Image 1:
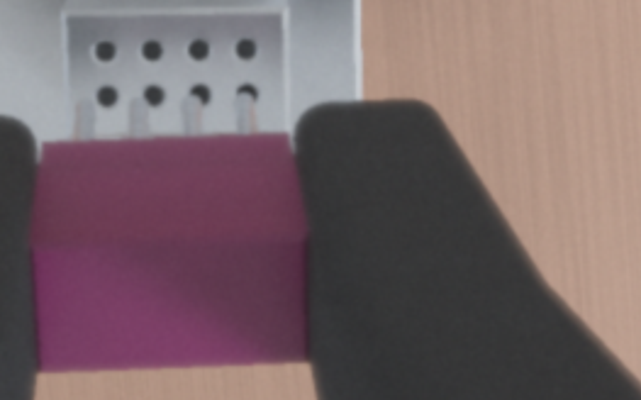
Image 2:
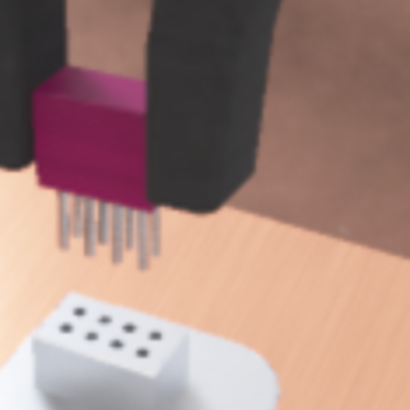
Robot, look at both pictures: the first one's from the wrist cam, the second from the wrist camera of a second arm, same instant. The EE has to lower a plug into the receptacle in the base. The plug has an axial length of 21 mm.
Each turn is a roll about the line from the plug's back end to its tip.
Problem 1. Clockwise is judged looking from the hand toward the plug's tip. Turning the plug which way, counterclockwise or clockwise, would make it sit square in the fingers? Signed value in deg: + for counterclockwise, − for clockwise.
0
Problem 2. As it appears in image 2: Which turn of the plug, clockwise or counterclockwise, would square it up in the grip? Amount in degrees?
0°
